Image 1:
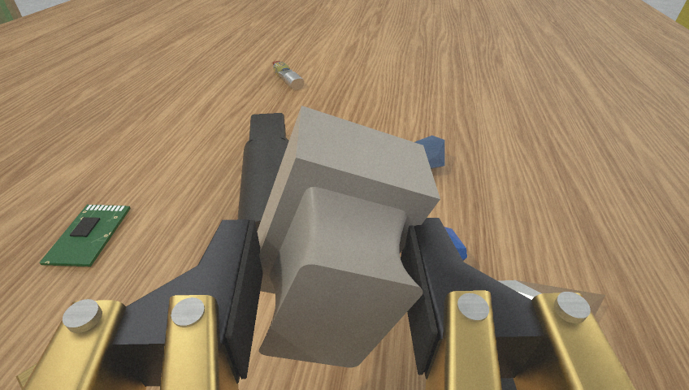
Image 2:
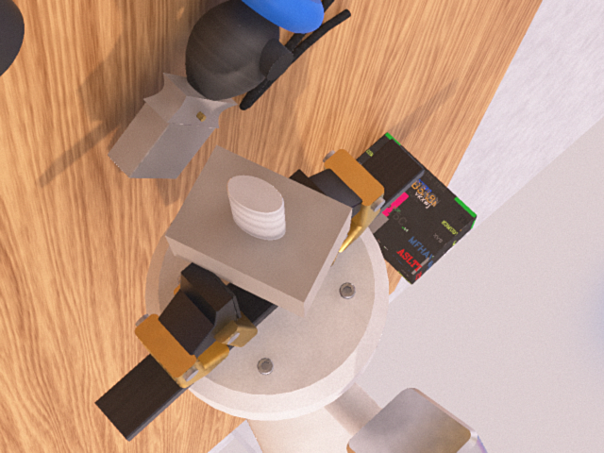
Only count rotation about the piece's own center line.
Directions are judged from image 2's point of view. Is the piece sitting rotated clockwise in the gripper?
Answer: no
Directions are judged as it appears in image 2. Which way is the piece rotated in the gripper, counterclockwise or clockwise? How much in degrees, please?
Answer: counterclockwise, 20.4°
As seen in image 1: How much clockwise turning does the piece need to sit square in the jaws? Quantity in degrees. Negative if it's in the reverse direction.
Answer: -20.4
